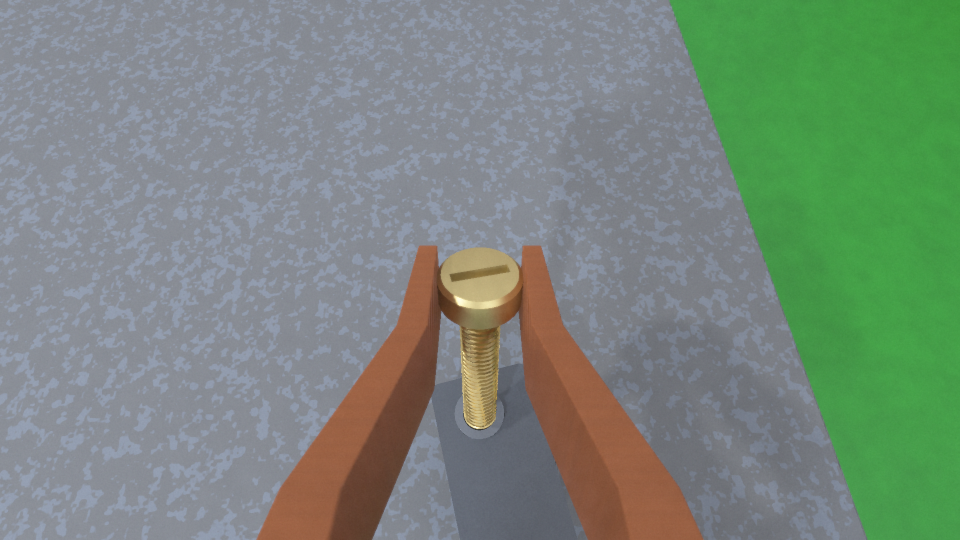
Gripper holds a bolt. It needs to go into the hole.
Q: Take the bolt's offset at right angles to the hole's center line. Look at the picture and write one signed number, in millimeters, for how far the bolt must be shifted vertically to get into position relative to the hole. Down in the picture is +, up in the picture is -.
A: -1.7 mm

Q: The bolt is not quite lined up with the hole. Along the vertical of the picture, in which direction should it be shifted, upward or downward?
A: Upward

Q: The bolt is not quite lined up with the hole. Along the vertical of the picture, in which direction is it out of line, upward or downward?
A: Downward

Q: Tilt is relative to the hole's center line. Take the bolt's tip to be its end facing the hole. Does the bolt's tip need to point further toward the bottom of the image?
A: No

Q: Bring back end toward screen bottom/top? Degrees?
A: Toward screen bottom, 21°
